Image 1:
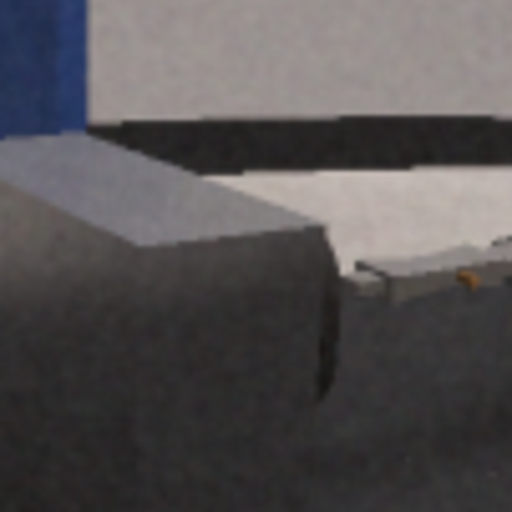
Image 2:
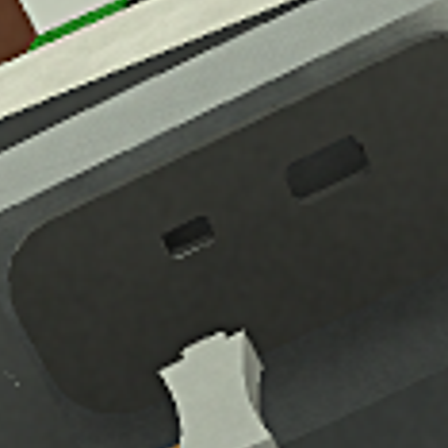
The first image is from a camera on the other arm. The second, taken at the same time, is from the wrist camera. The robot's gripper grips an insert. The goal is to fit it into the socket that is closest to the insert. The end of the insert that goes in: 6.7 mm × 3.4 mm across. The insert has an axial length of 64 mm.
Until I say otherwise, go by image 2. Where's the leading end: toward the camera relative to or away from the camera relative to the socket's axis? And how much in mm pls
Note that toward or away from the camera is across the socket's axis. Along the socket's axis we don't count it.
away, 8 mm
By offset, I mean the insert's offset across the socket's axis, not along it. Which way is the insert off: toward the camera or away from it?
Away from the camera, 8 mm.
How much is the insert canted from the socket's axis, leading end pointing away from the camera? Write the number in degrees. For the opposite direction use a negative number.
1
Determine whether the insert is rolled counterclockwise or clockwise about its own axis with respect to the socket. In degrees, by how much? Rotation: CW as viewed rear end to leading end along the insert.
counterclockwise, 2°
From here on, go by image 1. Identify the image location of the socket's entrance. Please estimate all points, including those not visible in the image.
(247, 257)
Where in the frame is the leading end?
(349, 286)
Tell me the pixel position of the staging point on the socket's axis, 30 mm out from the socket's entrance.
(369, 242)
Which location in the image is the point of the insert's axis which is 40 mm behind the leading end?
(494, 261)
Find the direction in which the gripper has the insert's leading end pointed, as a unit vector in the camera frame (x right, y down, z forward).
[-0.87, 0.20, -0.45]
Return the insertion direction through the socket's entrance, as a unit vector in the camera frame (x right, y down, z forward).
[-0.86, 0.18, -0.48]
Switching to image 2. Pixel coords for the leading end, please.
(207, 350)
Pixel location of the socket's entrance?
(188, 237)
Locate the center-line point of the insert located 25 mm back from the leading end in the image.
(223, 432)
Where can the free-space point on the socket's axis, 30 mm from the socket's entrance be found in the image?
(209, 314)
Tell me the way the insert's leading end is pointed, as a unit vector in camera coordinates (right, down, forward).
[0.03, -0.31, 0.95]
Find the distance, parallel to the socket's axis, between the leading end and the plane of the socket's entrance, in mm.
23 mm
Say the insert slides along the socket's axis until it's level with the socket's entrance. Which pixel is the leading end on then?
(191, 287)
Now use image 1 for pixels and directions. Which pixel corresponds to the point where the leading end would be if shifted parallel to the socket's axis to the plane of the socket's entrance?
(254, 300)
